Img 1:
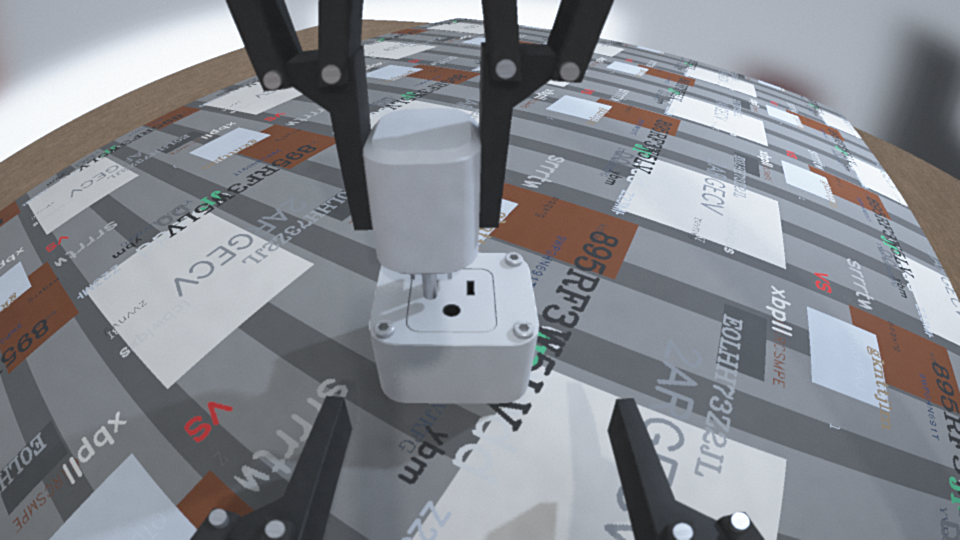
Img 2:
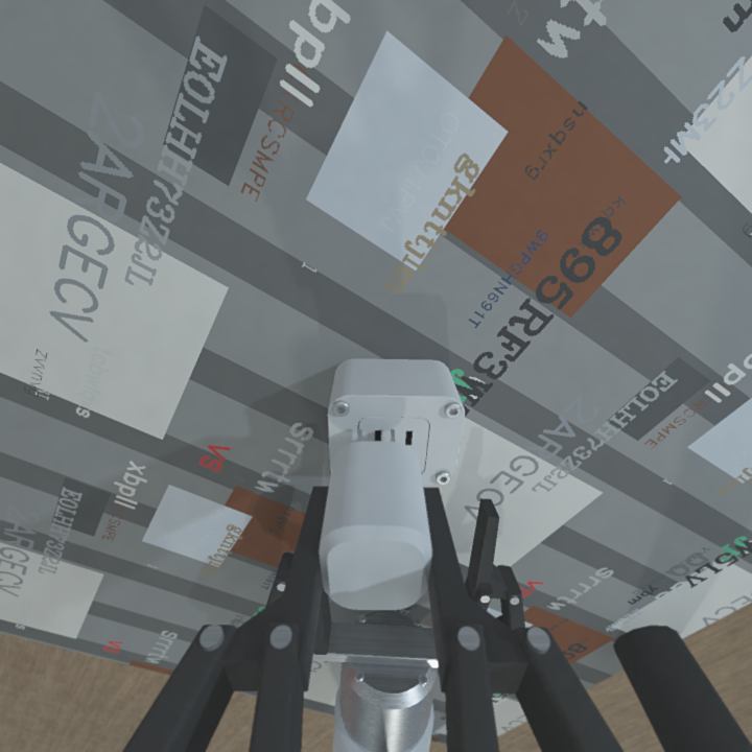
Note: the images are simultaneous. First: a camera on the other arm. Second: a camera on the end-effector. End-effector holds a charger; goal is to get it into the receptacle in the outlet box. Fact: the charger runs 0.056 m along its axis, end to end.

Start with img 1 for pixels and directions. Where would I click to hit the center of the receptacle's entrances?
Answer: (451, 298)
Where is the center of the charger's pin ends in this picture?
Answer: (431, 284)
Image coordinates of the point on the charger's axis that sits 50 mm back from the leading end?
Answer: (423, 147)
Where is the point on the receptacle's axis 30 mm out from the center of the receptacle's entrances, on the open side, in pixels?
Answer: (451, 223)
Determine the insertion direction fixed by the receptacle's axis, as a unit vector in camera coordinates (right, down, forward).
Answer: [-0.03, 0.77, 0.64]
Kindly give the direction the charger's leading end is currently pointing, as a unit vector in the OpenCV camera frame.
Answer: [-0.02, 0.77, 0.64]
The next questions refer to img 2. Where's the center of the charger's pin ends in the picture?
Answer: (376, 445)
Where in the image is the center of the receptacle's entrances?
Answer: (392, 447)
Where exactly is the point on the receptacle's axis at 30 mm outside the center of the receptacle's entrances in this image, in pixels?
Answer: (396, 504)
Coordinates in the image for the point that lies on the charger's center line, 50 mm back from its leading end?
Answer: (375, 557)
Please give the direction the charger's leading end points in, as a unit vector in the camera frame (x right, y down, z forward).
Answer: [0.01, -0.48, 0.88]
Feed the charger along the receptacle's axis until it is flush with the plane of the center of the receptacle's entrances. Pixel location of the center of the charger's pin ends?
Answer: (376, 440)
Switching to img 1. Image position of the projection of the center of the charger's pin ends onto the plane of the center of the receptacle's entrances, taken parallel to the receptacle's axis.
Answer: (431, 290)
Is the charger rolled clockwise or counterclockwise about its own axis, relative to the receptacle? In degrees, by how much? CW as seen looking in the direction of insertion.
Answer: Counterclockwise, 1°
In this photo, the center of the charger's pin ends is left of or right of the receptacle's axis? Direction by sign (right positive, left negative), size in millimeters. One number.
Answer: -6.8
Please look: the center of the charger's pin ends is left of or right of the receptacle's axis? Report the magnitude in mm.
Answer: Left, 6.8 mm
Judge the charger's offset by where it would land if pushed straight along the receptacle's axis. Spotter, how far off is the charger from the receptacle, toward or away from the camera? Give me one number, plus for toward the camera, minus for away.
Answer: -4.1 mm
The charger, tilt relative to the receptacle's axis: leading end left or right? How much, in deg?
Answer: Right, 1°
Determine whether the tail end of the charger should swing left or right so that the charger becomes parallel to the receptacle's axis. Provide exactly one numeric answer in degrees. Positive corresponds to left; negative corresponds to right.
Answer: -1
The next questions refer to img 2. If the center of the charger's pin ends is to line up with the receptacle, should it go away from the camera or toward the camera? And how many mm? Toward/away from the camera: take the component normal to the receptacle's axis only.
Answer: Away, 4.2 mm
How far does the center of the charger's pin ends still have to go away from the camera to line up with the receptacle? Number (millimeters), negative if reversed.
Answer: 4.2
